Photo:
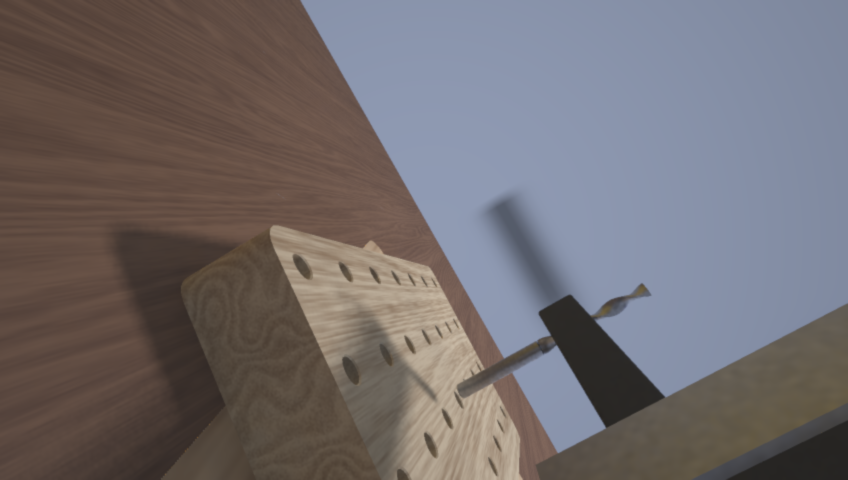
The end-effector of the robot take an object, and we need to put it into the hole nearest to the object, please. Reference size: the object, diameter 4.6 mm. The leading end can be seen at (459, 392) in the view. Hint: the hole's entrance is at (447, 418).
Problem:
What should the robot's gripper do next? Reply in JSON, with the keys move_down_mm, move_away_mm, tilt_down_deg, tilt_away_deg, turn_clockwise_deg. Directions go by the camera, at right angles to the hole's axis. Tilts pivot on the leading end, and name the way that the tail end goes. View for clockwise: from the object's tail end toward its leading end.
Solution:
{"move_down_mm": 4.9, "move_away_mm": 0.0, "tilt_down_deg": 1, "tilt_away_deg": 0, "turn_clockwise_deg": 0}
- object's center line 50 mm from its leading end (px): (609, 309)
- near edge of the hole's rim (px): (445, 419)
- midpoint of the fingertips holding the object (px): (567, 325)
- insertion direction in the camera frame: [-0.86, 0.49, 0.12]
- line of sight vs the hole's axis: 75°
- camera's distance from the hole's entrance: 14.6 cm
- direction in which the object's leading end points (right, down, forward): [-0.85, 0.51, 0.12]
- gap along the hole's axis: 6.7 mm
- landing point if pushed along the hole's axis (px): (440, 402)
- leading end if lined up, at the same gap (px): (467, 407)
